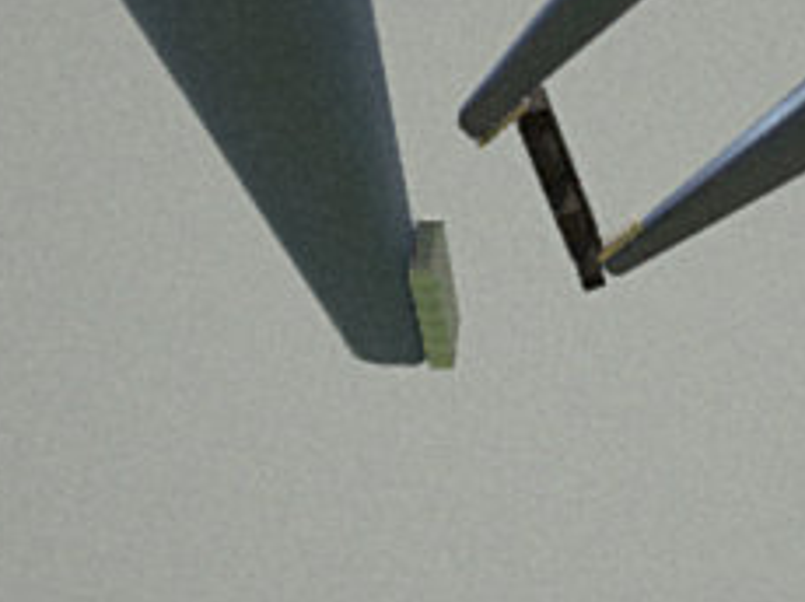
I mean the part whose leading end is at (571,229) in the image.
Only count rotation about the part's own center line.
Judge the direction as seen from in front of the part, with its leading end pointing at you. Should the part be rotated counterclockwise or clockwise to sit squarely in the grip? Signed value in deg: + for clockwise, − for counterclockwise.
-21
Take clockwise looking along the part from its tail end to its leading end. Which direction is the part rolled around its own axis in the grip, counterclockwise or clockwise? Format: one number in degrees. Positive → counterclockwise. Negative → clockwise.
21
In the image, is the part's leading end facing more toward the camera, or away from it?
Toward
